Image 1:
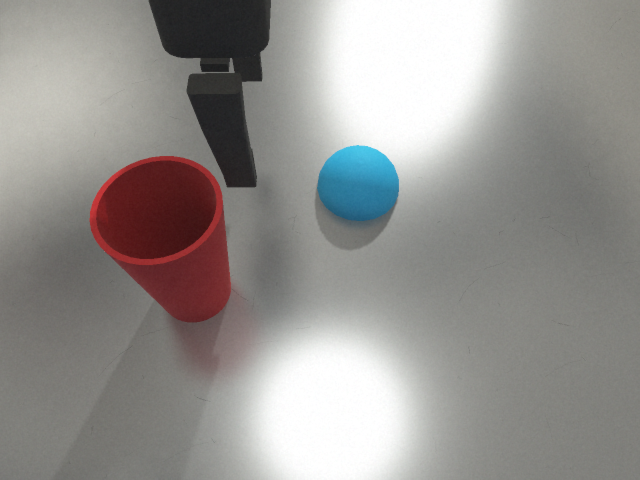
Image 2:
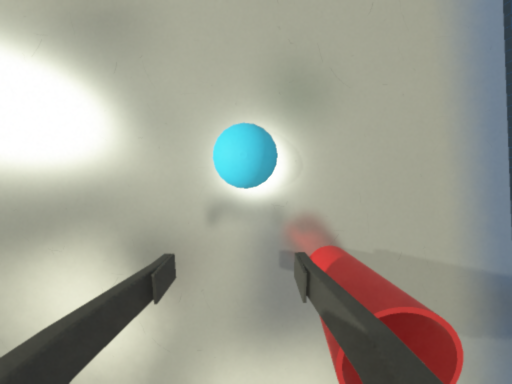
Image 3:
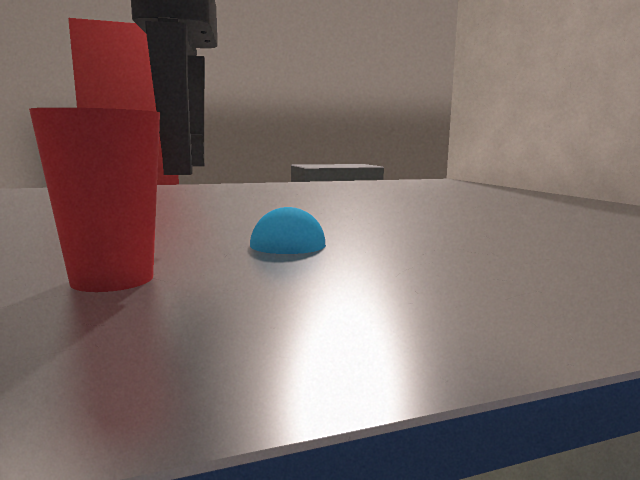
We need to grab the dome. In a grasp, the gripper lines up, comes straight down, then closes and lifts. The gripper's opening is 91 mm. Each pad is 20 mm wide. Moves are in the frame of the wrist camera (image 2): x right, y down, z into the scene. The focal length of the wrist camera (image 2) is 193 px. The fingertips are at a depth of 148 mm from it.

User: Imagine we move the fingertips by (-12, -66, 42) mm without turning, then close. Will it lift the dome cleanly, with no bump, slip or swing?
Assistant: No.

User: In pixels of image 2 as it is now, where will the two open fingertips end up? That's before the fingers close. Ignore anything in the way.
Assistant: (181, 182) and (273, 181)

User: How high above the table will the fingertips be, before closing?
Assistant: 16 mm

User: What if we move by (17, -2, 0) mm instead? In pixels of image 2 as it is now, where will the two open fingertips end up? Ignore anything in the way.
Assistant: (197, 262) and (315, 261)

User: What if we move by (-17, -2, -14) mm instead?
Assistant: (142, 270) and (272, 268)

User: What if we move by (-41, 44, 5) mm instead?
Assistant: (126, 319) and (240, 318)

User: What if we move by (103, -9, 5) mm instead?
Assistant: (308, 252) and (423, 251)
